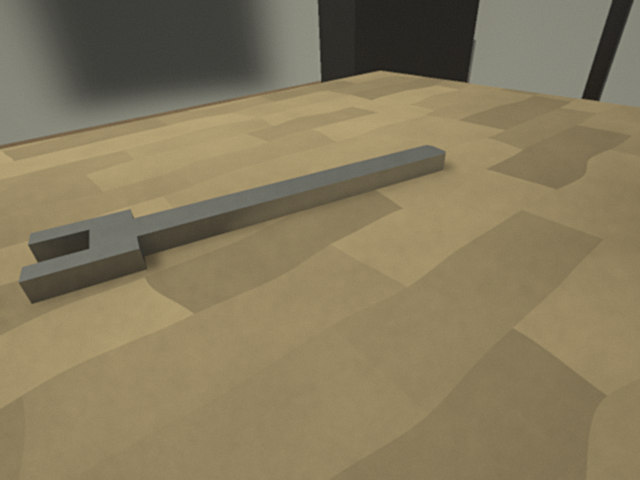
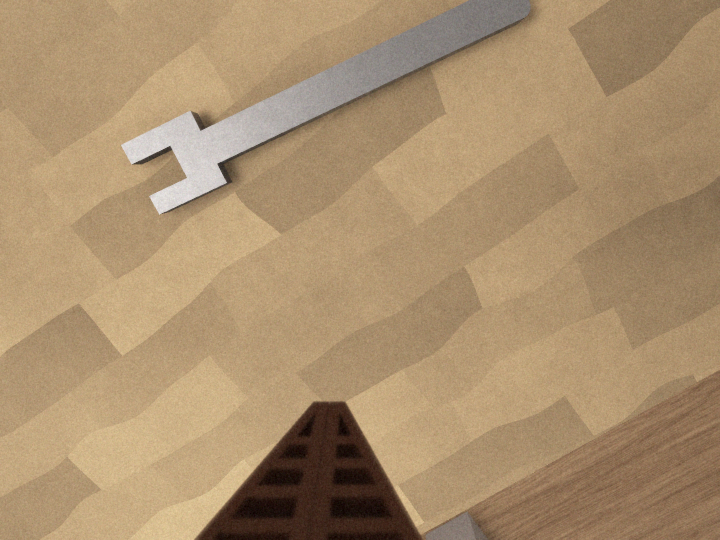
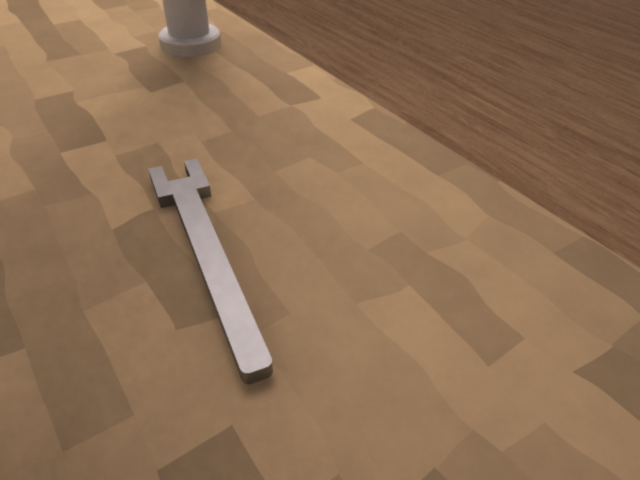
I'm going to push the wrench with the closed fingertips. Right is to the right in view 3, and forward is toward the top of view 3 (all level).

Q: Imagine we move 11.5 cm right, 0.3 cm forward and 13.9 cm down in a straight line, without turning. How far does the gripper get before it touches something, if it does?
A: All the way
